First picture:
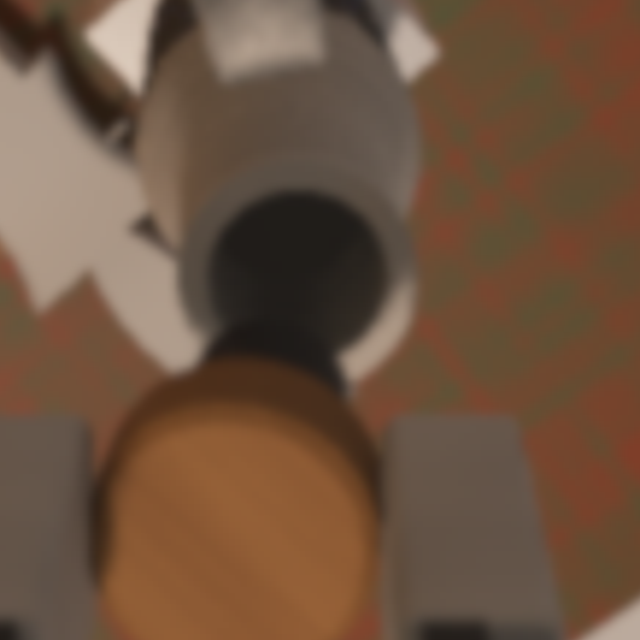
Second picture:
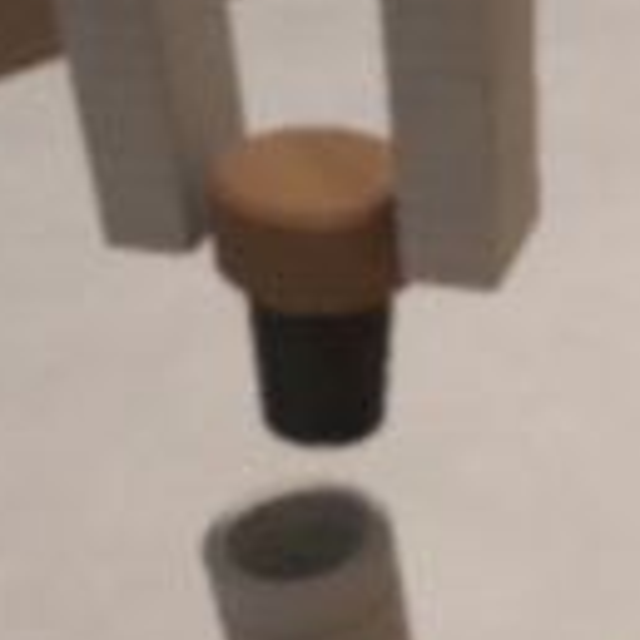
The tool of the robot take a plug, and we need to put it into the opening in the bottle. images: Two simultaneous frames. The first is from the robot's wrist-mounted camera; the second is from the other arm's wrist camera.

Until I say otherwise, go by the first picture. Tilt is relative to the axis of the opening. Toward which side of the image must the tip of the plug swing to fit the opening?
Left
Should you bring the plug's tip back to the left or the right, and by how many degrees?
The left, 8°
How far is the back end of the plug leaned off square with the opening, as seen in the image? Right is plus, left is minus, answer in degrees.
-8°
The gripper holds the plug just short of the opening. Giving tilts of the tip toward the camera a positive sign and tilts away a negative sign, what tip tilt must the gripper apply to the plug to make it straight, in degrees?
-3°
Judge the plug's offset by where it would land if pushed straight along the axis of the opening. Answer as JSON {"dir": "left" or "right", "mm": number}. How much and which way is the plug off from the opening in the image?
{"dir": "left", "mm": 3.4}
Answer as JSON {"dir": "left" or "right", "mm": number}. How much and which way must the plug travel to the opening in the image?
{"dir": "right", "mm": 3.4}
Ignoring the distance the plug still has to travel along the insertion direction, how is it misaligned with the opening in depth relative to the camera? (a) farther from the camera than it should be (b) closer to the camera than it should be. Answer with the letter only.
a
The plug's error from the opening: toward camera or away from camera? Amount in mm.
Away from camera, 5.8 mm.
